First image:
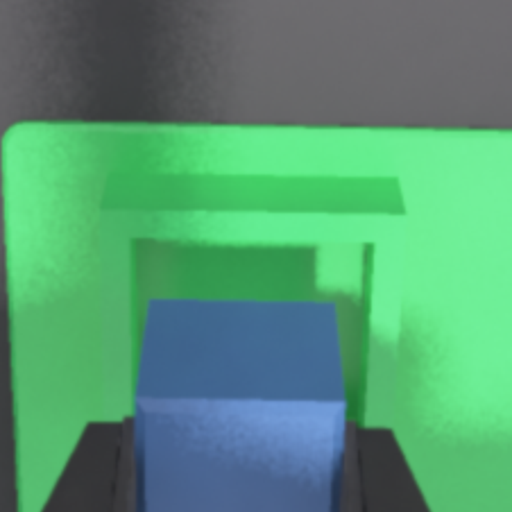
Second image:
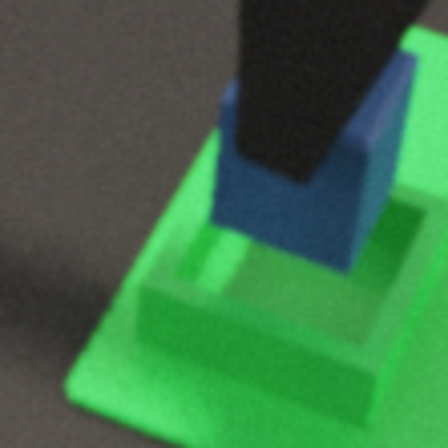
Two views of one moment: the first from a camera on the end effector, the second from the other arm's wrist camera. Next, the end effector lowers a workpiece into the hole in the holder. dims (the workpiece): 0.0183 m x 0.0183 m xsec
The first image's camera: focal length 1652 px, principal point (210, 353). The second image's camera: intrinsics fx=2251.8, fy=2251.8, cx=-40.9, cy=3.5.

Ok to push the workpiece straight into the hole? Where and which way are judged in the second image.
Yes. It's lined up and straight, so guide it straight in.
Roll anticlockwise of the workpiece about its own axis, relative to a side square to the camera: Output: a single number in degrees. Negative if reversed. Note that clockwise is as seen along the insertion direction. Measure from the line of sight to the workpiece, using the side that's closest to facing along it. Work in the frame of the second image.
-14
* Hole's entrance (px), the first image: (249, 350)
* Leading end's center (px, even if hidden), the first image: (240, 379)
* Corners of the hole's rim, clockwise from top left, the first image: (129, 237), (375, 242), (362, 457), (132, 452)
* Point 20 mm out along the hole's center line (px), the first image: (248, 441)
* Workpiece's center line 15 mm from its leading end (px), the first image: (238, 450)
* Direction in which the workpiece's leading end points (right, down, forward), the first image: [0.03, -0.43, 0.90]
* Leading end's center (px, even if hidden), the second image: (302, 205)
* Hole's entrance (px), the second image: (302, 242)
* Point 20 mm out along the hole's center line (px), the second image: (319, 133)
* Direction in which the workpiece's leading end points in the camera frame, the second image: [0.00, 0.73, 0.68]
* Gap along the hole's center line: 7.7 mm
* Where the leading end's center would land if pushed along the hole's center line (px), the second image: (296, 245)
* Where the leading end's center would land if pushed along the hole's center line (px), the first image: (240, 346)
